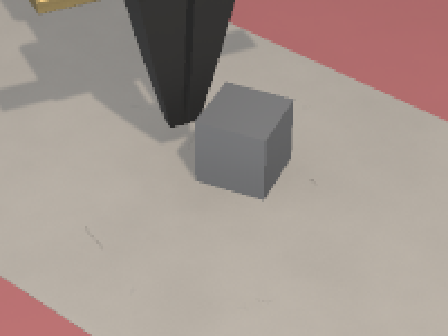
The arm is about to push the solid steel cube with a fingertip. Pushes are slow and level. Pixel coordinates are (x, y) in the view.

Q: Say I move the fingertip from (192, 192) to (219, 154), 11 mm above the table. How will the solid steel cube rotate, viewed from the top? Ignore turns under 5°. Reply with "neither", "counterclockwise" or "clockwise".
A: clockwise
